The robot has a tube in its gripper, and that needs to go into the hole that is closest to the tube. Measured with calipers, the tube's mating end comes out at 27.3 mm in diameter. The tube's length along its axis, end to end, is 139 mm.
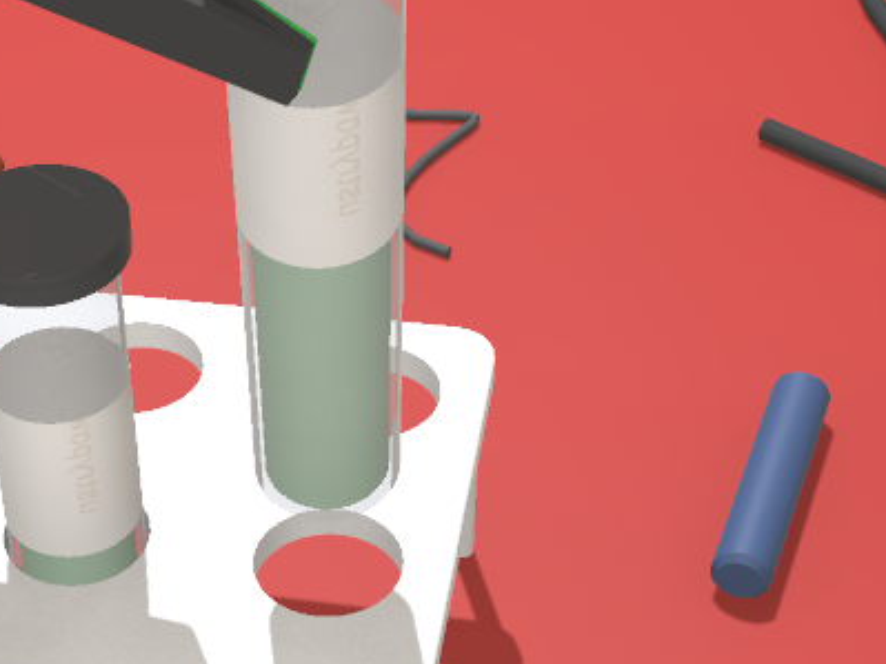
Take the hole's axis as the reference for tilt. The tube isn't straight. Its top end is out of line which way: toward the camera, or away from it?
toward
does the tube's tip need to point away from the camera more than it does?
no
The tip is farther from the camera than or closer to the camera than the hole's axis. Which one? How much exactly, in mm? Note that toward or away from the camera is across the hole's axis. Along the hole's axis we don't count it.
0.0 mm
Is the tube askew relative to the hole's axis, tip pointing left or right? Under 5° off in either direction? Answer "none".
none
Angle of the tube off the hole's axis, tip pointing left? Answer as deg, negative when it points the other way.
0
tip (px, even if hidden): [327, 465]
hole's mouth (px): [328, 561]
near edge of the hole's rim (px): [328, 616]
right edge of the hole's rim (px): [403, 560]
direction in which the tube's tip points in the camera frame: [0.07, 0.55, 0.83]
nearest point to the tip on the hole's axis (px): [326, 465]
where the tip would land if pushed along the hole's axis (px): [328, 561]
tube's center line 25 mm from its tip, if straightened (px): [325, 363]
